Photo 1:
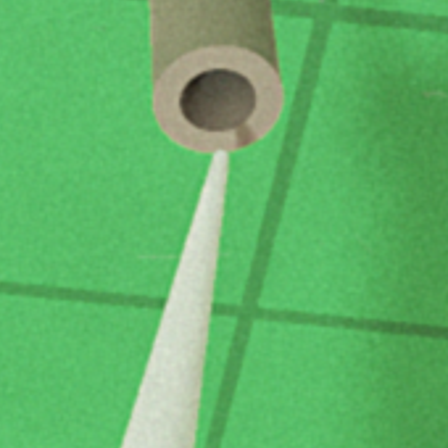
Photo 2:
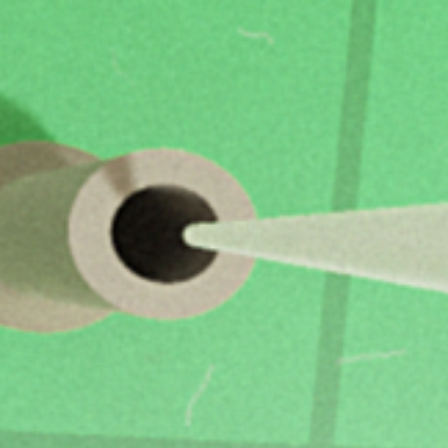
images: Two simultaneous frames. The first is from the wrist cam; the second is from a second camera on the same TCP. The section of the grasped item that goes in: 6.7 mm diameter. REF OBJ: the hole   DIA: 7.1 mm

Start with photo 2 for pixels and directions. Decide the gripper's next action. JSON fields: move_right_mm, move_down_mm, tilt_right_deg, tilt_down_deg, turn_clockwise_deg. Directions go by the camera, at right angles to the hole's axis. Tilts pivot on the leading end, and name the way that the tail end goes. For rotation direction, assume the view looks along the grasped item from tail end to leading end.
{"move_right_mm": -0.1, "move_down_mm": -0.1, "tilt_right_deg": -10, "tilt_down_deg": -1, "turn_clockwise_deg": 0}
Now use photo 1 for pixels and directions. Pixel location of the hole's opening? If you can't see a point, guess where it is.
(217, 100)
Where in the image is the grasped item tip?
(221, 156)
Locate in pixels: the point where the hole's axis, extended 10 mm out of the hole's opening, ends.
(223, 165)
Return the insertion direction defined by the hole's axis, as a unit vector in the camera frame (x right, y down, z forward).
[0.04, -0.67, 0.74]
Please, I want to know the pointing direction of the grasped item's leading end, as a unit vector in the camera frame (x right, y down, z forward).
[0.21, -0.64, 0.74]
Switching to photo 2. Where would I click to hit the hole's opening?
(166, 234)
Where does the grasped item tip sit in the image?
(195, 235)
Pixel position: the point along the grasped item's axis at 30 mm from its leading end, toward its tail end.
(412, 245)
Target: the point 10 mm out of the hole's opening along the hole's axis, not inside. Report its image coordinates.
(196, 233)
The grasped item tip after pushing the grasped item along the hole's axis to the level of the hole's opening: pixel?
(168, 235)
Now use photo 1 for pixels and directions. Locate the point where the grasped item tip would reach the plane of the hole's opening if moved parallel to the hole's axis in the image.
(216, 99)
